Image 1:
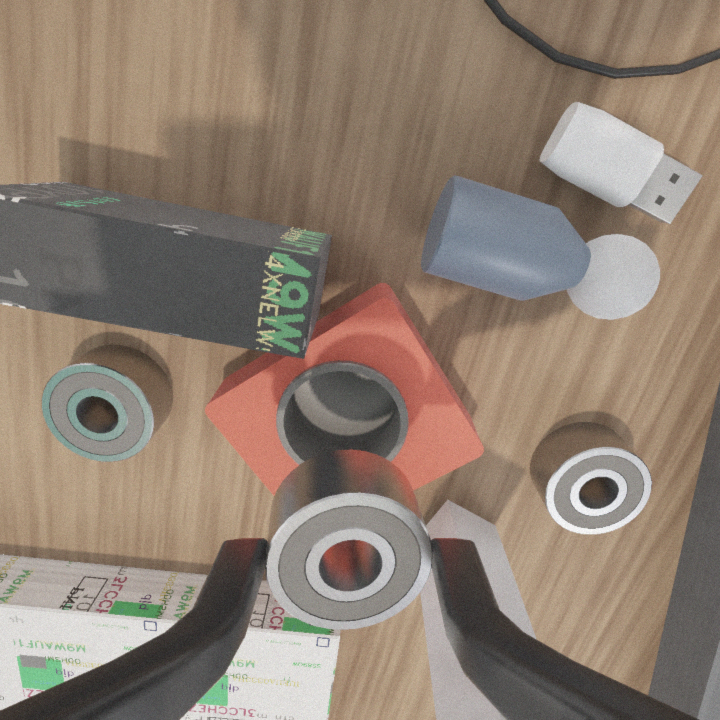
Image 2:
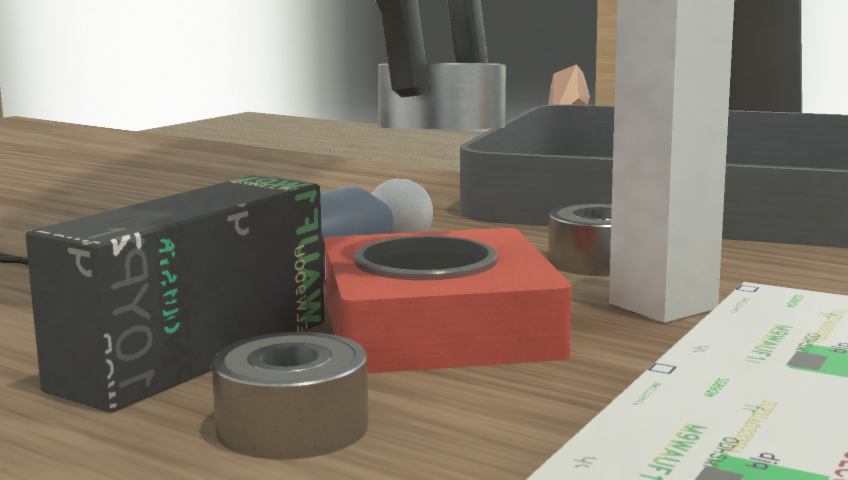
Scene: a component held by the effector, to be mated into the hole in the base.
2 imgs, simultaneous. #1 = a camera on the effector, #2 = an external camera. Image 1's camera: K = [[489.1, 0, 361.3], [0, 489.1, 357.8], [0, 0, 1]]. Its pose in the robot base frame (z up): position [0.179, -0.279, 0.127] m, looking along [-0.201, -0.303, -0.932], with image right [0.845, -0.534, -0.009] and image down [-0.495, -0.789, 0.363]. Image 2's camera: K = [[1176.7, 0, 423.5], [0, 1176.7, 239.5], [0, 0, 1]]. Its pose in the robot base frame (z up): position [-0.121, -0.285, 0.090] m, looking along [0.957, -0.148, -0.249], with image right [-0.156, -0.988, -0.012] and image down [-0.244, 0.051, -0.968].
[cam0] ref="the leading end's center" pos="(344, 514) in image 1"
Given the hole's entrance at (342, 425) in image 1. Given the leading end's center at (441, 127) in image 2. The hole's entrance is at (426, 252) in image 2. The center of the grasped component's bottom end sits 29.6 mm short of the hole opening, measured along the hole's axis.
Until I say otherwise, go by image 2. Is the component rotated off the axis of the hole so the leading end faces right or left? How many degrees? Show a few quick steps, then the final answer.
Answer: Leading end at (441, 127)
10 mm back along its center line: (442, 82)
If it were straight, that would be at (441, 83)
The difference has a component of 0.6 px right
At about 4.42 px/mm, that's 0.6 / 4.42 = 0.1 mm
Its rear end leans asin(0.1 / 10) = 1° that way, so its leading end points left
Answer: left, 1 deg
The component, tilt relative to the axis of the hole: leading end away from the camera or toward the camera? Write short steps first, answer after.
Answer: If it were straight, the component would be seen about 81° from end-on
It's seen about 88° from end-on
Its rear end leans 88 - 81 = 7° away from the camera, so its leading end points toward the camera
Answer: toward
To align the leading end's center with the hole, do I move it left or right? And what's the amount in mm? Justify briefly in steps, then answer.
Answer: Leading end at (441, 127), hole at (426, 252)
Gap along the axis ≈ 29.6 mm
Pushed straight in, it lands at (442, 252)
Its miss has a component of 16.9 px right
Scale that way ≈ 4.27 px/mm
Offset = 16.9 / 4.27 = 4.0 mm
Answer: left, 4.0 mm
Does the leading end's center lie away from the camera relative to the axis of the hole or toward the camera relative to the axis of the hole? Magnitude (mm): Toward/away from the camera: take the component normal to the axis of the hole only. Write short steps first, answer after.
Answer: Image 2: leading end at (441, 127), hole at (426, 252)
Image 1: leading end at (344, 514), hole at (342, 425)
Let g be the gap along the axis, d the offset away from image 2's camera, and s the offset to the right in image 2
s ≈ 4.0 mm
In image 2 it looks 28.6 mm out along the axis: 0.97 g + 0.26 d = 28.6
In image 1 it looks 2.1 mm across the axis (right is positive): 0.88 d + 0.48 s = 2.1
Solving: g = 29.4 mm, d = 0.2 mm
Answer: away, 0.2 mm
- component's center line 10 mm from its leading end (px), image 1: (348, 549)
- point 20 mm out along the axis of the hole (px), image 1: (337, 470)
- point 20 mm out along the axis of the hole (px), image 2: (425, 168)
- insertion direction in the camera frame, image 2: [0.01, 0.97, 0.25]
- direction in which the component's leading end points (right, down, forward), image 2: [0.00, 0.99, 0.13]
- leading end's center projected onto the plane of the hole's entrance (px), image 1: (349, 437)
